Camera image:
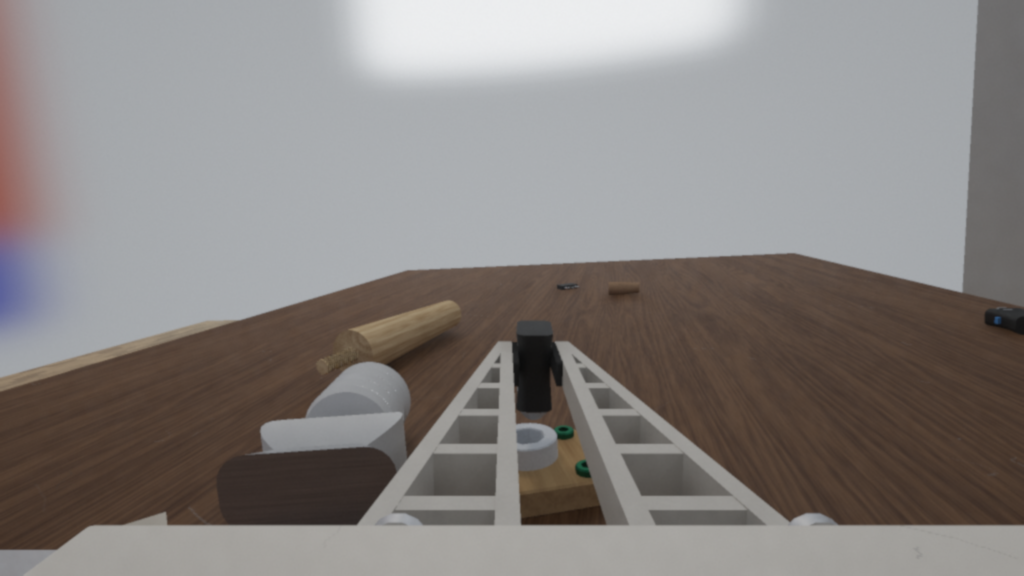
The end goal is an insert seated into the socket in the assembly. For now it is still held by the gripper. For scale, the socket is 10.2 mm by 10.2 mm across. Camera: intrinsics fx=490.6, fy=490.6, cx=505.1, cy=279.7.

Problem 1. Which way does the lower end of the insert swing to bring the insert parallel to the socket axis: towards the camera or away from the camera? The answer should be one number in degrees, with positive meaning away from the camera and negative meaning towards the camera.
0
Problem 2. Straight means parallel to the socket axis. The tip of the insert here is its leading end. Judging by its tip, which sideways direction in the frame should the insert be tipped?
Right
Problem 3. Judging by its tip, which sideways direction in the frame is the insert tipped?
Left
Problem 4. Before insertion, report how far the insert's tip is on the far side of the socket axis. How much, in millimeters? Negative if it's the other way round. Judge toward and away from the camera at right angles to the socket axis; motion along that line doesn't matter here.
-4.3
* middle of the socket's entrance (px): (526, 435)
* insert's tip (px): (533, 416)
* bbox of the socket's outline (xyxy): [509, 428, 543, 443]
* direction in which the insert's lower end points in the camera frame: [0.00, 0.99, 0.13]
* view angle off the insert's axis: 67°
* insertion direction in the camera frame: [0.07, 0.99, 0.13]
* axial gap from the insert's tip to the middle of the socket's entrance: 7.7 mm
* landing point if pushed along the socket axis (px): (535, 441)
